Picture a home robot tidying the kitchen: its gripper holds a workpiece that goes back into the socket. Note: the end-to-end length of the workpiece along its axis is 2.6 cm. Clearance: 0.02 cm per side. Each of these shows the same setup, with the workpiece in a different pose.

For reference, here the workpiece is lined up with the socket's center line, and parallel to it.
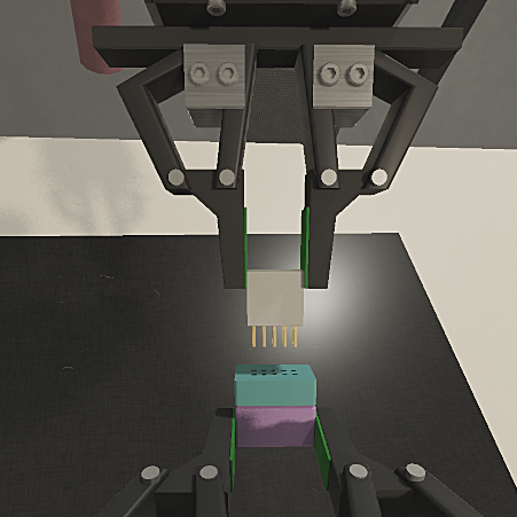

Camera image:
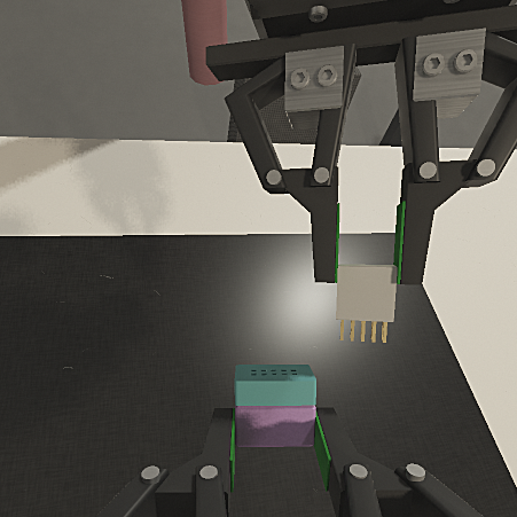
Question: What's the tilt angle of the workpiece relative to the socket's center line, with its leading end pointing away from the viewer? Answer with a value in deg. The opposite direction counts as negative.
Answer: 0.8
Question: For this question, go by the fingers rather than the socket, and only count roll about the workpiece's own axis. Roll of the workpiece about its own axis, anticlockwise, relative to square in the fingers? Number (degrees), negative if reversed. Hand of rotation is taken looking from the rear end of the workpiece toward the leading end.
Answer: 0.0
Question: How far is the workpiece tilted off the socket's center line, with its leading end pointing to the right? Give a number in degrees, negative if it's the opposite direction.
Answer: -0.2

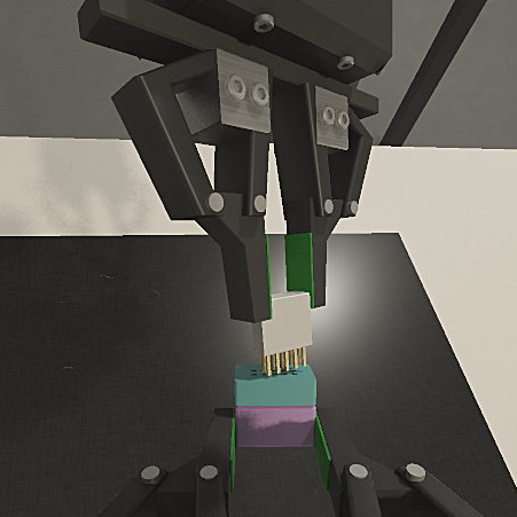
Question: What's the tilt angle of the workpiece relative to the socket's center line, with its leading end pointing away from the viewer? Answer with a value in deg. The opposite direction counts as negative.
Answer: 2.3
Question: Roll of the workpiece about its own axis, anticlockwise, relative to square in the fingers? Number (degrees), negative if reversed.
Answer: -16.4
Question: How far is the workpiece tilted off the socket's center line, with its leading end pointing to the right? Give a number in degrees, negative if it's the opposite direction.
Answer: 4.4

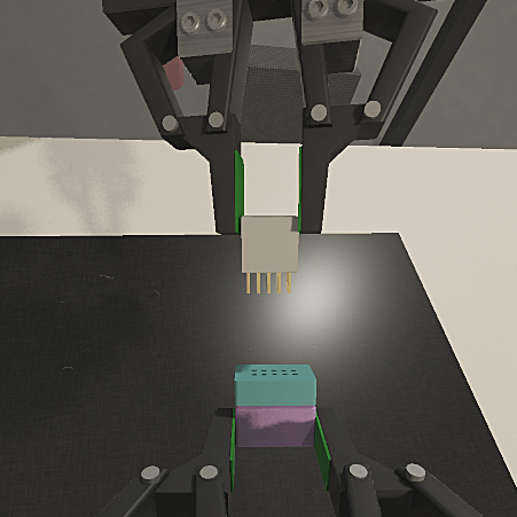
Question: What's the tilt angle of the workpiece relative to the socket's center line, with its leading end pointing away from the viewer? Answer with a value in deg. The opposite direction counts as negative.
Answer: 7.0
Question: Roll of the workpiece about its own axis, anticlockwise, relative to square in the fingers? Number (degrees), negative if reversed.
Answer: 10.6
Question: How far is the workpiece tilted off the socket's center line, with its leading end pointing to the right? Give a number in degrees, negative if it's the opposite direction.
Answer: -0.5

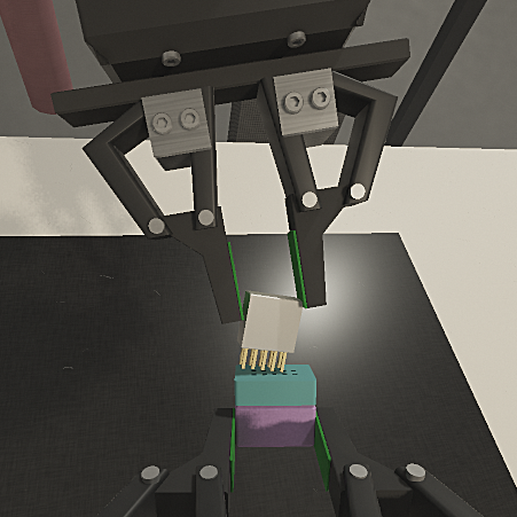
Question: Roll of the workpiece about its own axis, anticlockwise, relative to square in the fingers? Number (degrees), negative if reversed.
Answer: 8.9
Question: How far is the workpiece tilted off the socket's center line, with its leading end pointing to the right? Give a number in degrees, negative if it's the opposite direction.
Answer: -10.1

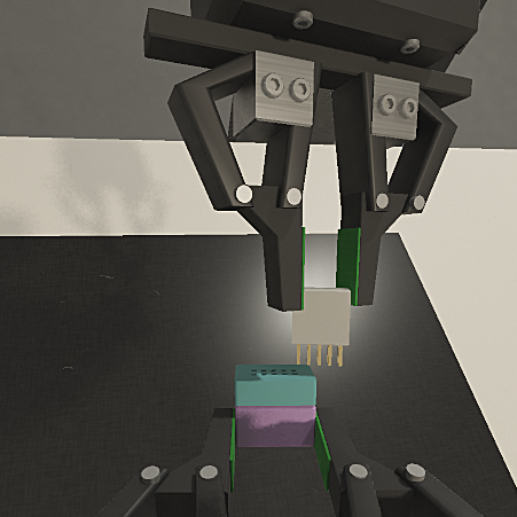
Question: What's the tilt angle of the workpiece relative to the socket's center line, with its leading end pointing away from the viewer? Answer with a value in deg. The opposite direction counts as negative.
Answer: 0.0
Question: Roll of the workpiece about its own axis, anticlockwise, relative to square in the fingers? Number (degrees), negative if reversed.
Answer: -28.6
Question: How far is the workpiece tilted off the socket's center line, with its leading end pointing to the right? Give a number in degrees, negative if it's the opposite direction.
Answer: 0.0

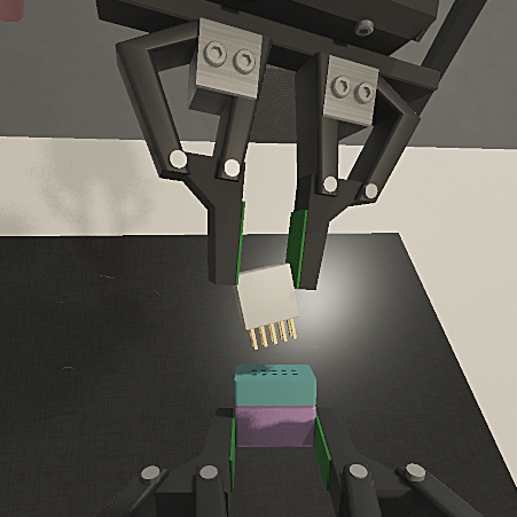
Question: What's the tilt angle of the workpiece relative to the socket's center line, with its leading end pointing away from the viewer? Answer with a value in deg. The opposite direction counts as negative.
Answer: 2.3
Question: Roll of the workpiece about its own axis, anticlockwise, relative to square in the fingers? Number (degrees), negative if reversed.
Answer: -4.6
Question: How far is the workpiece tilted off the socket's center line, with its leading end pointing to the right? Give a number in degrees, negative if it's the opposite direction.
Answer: 11.3

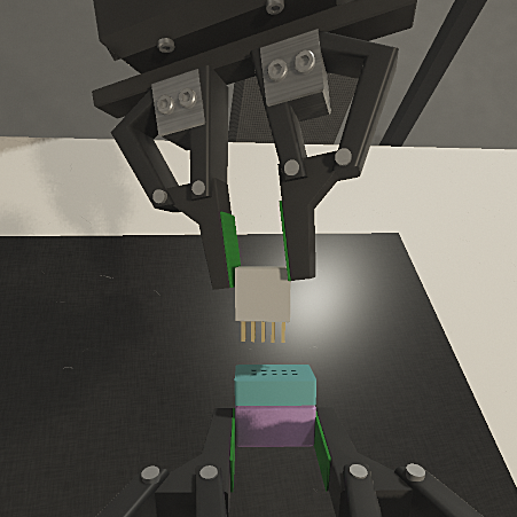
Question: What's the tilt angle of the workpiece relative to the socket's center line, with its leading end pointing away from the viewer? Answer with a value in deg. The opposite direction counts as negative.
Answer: 0.0
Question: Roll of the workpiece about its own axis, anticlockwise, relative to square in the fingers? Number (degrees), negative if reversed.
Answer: 10.5
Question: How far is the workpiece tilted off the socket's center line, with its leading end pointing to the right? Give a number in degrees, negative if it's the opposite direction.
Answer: 0.0
